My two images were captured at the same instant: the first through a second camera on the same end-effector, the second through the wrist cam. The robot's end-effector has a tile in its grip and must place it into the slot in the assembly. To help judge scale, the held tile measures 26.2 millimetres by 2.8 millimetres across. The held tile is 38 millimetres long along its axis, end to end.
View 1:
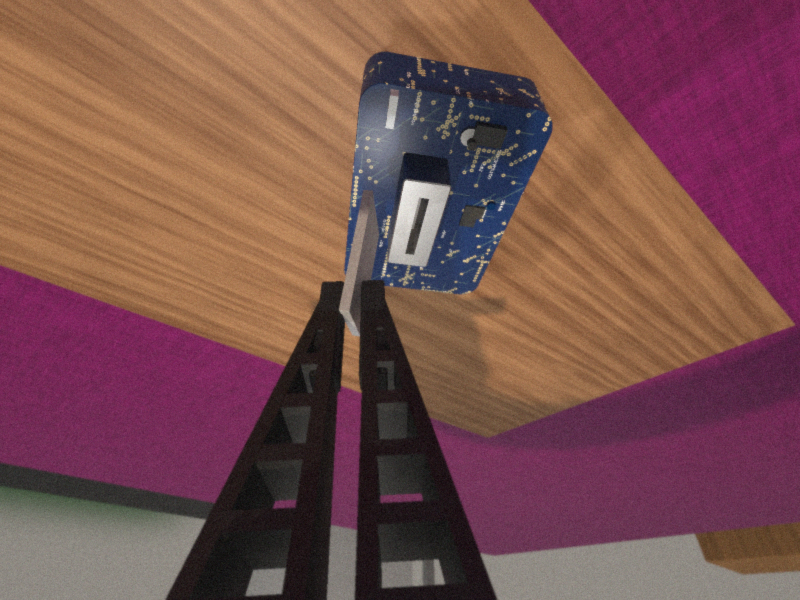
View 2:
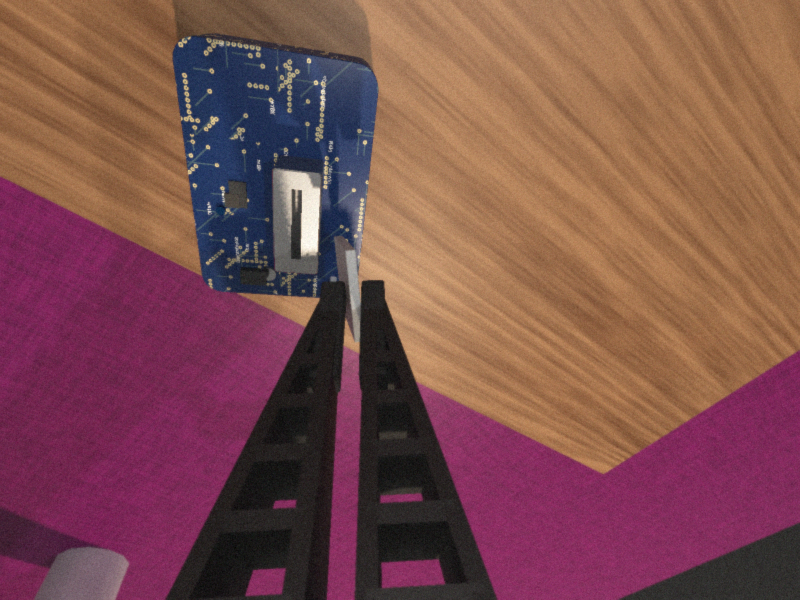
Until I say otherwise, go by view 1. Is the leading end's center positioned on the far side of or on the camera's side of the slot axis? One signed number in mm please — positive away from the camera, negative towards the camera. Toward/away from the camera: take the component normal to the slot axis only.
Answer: -14.2
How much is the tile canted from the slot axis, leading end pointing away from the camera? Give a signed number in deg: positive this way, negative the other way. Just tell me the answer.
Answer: -20
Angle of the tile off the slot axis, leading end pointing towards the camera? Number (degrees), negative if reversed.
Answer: 20
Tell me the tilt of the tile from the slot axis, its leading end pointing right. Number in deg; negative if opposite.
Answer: 7
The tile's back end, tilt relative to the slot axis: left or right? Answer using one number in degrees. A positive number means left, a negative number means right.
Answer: 7
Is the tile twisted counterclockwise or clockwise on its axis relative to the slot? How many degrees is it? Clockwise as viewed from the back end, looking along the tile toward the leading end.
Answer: 9 deg counterclockwise
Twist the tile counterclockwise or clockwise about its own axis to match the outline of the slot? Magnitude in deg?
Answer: 9 deg clockwise
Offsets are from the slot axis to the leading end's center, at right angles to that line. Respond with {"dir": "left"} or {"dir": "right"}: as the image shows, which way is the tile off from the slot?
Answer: {"dir": "left"}
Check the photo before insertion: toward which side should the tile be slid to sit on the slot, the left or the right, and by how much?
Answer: The right, 15.3 mm
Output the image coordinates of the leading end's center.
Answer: [372, 213]
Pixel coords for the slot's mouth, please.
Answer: [416, 228]
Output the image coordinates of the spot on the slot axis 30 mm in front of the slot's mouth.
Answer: [418, 291]
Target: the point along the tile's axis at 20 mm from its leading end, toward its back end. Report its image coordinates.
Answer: [361, 270]
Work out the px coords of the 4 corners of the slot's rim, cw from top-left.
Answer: [419, 197], [429, 199], [414, 254], [405, 253]
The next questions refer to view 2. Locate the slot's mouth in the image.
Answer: [296, 226]
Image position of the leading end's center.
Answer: [341, 272]
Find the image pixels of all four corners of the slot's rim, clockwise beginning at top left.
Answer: [291, 188], [302, 190], [300, 259], [291, 258]
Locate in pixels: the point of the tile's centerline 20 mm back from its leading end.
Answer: [348, 284]
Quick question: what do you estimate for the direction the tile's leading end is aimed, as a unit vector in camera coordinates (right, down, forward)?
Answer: [-0.23, -0.25, 0.94]
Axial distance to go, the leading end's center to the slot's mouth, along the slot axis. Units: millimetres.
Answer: 9.8 mm
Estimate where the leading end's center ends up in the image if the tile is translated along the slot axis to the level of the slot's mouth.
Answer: [342, 259]
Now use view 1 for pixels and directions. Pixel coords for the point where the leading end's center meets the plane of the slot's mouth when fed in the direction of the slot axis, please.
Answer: [373, 194]
